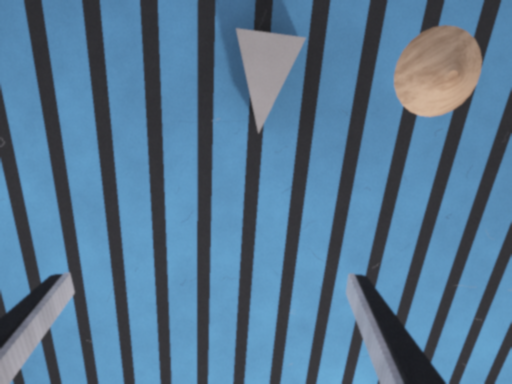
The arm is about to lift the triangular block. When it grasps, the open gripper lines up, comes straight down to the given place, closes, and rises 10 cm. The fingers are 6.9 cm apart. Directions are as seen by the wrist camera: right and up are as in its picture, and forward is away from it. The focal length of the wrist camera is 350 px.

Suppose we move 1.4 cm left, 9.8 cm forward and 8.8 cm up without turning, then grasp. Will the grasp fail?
Yes

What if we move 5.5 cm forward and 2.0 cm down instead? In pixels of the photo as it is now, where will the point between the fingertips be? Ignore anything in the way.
(228, 297)

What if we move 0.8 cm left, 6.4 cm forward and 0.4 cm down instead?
(212, 253)

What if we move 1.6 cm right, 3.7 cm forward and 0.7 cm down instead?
(268, 276)

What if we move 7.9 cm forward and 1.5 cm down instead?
(232, 272)

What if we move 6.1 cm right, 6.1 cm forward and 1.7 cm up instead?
(371, 205)

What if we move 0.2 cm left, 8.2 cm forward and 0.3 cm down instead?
(227, 245)

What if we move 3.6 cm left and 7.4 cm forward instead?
(153, 241)

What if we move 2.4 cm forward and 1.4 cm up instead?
(220, 219)
